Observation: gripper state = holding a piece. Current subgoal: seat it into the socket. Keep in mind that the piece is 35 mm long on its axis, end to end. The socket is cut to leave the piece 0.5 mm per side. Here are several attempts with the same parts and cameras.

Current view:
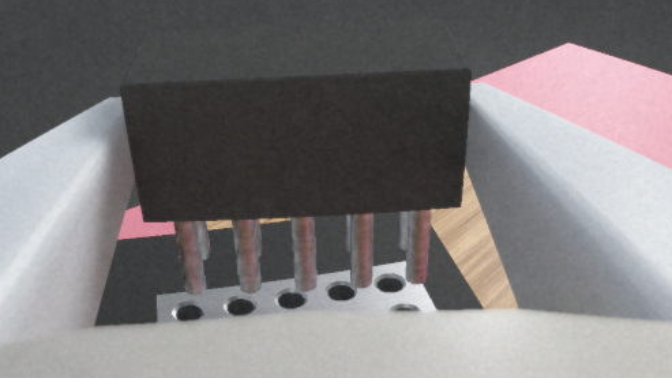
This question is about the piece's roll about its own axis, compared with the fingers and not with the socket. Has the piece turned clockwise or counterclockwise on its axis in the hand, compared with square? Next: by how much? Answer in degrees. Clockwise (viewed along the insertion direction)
0°
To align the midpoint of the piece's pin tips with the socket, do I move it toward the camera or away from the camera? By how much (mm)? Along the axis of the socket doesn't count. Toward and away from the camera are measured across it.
Toward, 2.6 mm
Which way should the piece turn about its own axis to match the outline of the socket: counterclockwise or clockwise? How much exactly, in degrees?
Counterclockwise, 9°
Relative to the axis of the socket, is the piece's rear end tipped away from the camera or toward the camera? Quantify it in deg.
Toward, 3°
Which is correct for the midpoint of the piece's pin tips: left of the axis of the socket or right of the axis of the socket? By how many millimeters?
Right, 1.8 mm

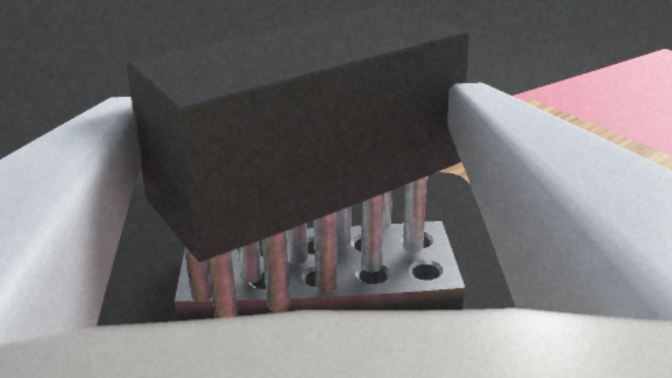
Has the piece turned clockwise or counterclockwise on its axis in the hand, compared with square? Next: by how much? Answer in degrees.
Counterclockwise, 31°
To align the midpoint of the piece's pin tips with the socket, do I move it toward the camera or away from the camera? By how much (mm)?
Away, 4.0 mm
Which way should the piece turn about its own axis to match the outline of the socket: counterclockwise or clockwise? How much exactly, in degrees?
Clockwise, 31°
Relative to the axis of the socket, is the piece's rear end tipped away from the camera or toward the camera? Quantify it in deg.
0°
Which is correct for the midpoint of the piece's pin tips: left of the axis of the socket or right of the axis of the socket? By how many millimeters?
Left, 1.0 mm

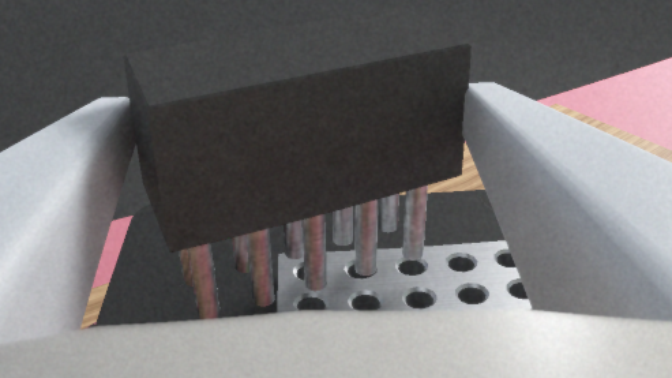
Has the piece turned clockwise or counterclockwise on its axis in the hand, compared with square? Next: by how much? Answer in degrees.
Counterclockwise, 21°
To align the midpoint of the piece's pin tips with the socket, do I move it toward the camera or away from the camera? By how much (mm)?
Away, 1.5 mm
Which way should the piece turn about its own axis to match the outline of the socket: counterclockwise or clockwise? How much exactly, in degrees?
Clockwise, 21°
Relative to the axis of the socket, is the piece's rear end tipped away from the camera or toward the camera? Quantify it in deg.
Toward, 2°
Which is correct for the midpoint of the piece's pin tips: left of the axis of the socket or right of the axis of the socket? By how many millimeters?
Left, 16.6 mm

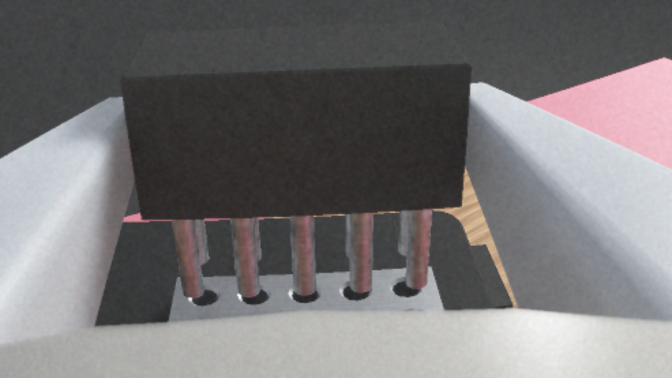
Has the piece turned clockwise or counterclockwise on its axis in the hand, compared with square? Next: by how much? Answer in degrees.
0°
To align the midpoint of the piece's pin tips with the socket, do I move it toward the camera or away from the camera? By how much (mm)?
0.0 mm
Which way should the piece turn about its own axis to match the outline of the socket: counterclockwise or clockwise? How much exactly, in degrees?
0°
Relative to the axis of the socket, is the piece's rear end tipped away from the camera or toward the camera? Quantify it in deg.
0°
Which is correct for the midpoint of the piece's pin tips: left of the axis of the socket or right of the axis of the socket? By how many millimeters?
0.0 mm

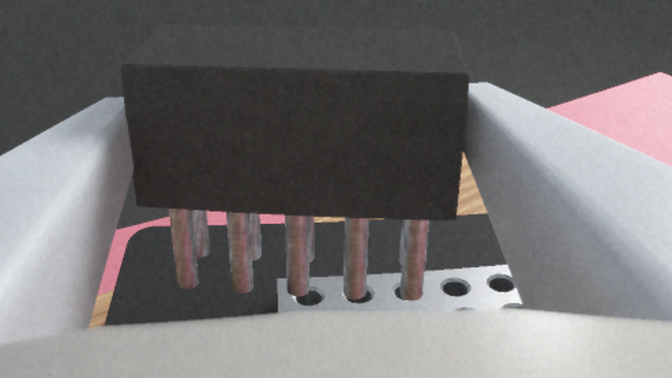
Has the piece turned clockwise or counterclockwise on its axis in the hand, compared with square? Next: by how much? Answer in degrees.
Clockwise, 7°
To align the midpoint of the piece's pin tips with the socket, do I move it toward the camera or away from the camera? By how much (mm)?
Away, 3.9 mm
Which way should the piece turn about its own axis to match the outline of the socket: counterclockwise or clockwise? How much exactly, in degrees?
Counterclockwise, 8°
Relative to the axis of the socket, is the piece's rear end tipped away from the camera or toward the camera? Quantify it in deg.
0°
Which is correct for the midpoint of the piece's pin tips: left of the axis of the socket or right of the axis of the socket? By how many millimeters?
Left, 17.0 mm

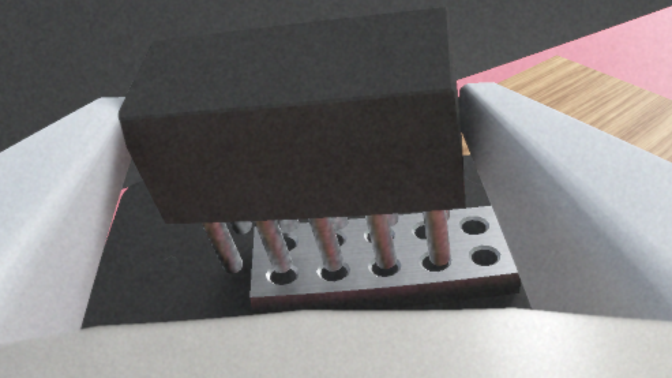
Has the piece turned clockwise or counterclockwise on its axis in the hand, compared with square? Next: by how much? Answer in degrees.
Clockwise, 9°
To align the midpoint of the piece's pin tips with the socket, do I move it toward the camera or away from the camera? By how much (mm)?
Away, 2.9 mm
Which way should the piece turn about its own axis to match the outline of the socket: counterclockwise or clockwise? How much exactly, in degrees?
Counterclockwise, 10°
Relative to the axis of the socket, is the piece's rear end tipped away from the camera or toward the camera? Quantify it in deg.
Toward, 11°
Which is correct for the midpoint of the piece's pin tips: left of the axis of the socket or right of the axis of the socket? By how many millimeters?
Left, 7.1 mm

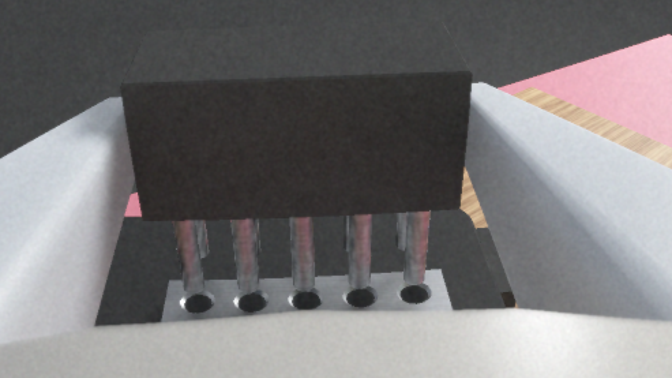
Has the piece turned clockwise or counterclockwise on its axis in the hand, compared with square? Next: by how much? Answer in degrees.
0°
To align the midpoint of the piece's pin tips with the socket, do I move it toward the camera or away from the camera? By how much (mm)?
Toward, 8.0 mm
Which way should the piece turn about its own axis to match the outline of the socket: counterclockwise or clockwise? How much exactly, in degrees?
0°
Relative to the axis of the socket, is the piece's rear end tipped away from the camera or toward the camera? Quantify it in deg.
Toward, 1°
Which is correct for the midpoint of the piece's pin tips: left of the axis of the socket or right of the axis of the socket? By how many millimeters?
Left, 0.2 mm

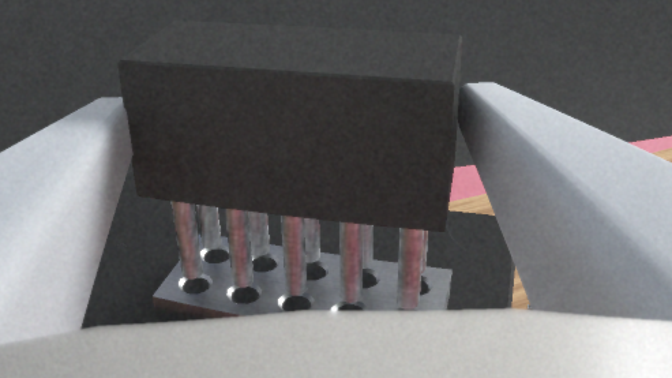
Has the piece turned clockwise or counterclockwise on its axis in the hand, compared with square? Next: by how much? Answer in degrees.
Clockwise, 16°
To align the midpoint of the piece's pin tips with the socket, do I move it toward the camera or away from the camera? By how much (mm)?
Toward, 0.1 mm
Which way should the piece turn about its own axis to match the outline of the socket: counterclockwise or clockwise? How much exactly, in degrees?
Clockwise, 3°
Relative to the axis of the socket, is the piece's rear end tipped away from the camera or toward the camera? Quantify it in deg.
0°
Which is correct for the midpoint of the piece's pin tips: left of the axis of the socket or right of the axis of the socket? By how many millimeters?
Left, 0.1 mm
